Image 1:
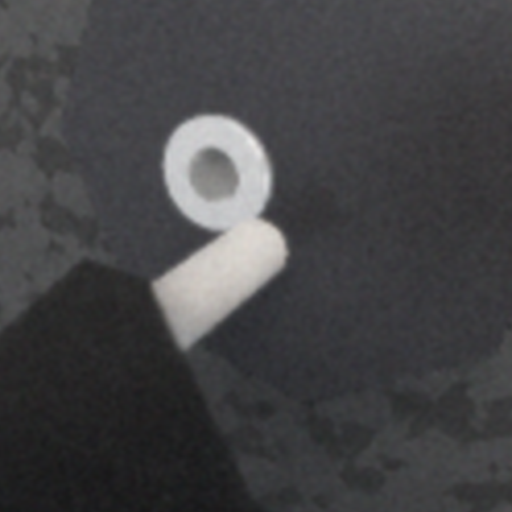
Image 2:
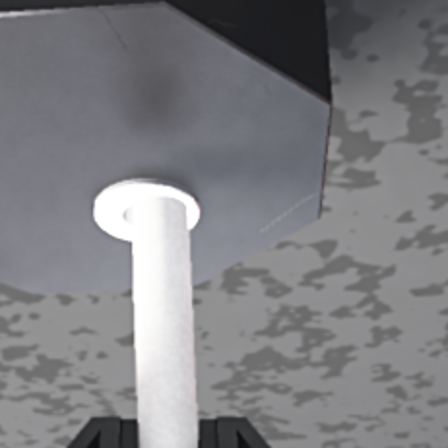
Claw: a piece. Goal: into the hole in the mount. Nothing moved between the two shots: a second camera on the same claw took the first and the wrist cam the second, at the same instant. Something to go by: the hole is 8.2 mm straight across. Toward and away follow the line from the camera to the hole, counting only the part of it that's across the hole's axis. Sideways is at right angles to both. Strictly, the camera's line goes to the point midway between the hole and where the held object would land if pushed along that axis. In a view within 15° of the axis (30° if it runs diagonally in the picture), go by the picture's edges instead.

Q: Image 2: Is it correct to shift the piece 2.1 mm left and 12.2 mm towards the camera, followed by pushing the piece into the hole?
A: No. That move goes the wrong way. Shift the piece 2.1 mm left and 12.2 mm away from the camera. Then guide it straight in.
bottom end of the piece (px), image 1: (258, 248)
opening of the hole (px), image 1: (213, 175)
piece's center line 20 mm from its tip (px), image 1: (180, 308)
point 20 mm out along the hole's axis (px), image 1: (131, 216)
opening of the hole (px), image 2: (147, 215)
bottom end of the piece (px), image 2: (160, 210)
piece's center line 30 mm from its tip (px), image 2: (166, 399)
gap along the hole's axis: 6.4 mm
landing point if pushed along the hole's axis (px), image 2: (160, 172)
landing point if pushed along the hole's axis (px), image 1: (279, 233)
